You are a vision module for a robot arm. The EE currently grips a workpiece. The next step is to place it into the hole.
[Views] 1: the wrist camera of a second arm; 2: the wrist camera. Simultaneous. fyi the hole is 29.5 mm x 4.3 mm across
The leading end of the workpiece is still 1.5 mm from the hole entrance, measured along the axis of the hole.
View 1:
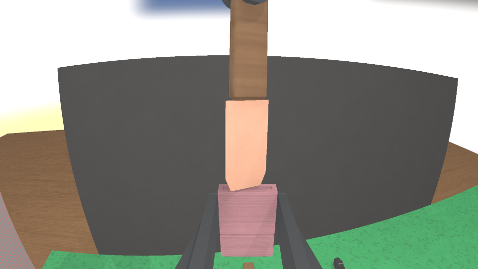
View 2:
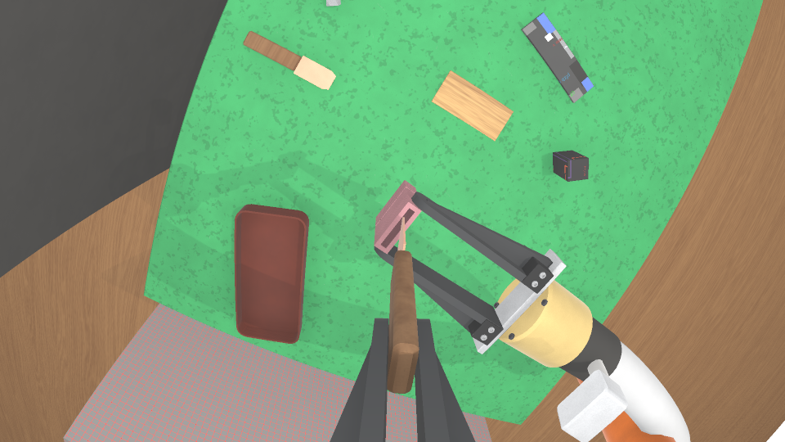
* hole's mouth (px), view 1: (247, 187)
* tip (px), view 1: (245, 188)
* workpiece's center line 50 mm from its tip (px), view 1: (247, 102)
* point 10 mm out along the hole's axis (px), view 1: (247, 172)
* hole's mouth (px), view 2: (397, 228)
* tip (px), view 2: (400, 233)
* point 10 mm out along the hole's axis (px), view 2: (397, 234)
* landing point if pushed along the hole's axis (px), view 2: (400, 232)
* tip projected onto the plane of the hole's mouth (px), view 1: (245, 190)
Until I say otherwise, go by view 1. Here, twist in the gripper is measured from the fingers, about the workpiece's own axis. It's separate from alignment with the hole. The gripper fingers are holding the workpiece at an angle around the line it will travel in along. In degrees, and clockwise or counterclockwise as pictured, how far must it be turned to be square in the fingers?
7 degrees, counterclockwise
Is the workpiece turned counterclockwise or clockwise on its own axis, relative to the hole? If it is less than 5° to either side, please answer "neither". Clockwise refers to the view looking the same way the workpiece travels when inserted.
counterclockwise
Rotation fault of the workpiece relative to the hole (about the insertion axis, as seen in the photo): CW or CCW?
CCW
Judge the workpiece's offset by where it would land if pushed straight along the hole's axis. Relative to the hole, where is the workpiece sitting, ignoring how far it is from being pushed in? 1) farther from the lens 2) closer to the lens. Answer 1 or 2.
2
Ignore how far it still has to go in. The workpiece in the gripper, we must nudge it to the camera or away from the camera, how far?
Away from the camera, 3.1 mm.
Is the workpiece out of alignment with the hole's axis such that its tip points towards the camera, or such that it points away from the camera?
towards
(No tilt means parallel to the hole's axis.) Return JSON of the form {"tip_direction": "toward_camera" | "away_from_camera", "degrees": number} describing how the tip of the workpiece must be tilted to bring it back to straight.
{"tip_direction": "away_from_camera", "degrees": 3}
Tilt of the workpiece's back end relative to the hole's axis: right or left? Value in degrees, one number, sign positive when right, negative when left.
1
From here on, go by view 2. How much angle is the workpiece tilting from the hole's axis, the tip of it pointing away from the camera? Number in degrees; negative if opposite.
3
